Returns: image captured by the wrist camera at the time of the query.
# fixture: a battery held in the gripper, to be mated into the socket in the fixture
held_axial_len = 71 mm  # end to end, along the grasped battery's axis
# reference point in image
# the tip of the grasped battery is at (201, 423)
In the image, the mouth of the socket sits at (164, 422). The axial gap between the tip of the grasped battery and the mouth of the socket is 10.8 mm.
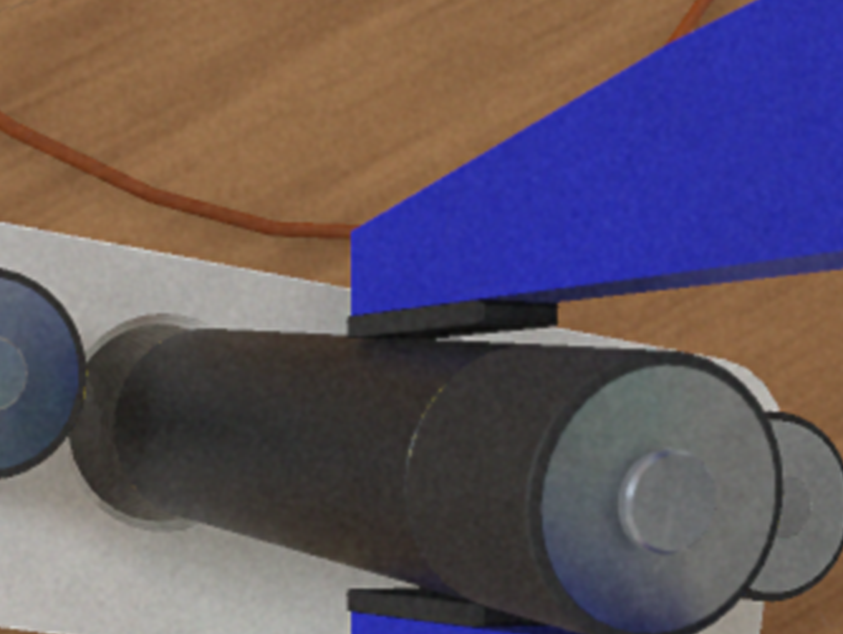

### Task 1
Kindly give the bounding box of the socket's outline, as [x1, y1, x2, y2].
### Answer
[71, 323, 255, 521]
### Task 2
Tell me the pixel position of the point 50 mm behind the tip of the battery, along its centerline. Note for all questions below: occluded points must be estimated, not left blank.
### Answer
(483, 470)
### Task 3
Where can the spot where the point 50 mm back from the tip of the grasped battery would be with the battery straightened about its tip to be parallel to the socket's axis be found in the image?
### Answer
(484, 420)
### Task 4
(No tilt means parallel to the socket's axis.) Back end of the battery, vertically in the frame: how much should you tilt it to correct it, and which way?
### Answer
5°, up
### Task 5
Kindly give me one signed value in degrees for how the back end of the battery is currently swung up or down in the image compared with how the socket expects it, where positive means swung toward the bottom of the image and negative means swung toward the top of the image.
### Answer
+5°
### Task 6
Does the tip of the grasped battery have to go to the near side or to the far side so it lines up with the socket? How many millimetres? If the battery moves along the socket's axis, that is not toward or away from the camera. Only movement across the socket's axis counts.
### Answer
far side, 0.7 mm
